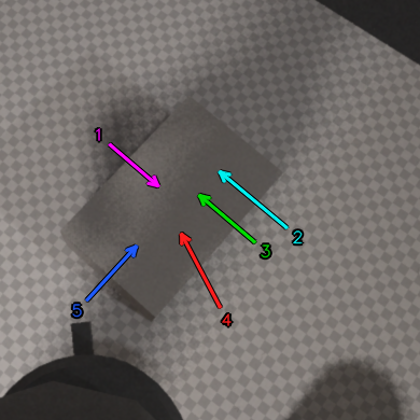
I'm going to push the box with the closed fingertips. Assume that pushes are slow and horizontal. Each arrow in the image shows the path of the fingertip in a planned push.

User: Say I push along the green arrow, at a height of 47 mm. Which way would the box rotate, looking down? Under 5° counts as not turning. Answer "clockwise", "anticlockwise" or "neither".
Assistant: anticlockwise
